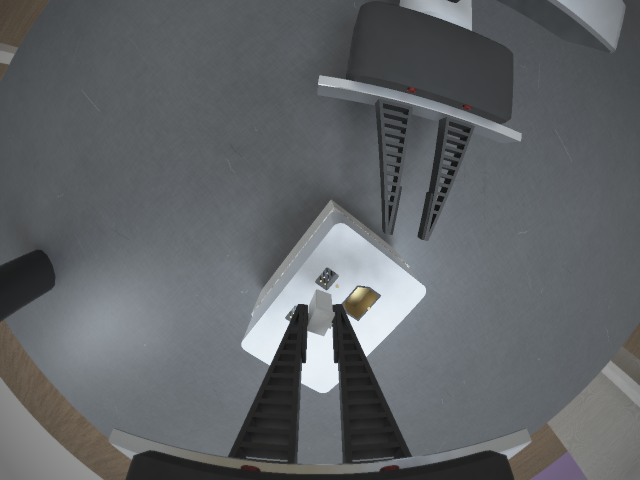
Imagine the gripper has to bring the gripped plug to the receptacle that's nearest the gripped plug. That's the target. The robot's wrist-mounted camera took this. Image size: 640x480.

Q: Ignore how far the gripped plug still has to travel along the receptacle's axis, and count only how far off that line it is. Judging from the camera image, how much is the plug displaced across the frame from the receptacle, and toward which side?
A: 4.2 mm toward the left

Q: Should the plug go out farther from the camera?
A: No

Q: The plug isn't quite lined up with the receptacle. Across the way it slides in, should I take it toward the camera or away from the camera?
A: toward

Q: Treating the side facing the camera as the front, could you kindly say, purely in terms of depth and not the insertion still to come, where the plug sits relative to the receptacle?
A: Behind it

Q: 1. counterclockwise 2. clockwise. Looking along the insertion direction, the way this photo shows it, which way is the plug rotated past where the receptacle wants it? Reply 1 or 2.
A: 1

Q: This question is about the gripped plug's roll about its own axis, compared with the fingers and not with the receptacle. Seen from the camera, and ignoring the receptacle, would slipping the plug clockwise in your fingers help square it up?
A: No

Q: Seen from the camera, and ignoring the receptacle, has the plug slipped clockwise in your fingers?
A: Yes
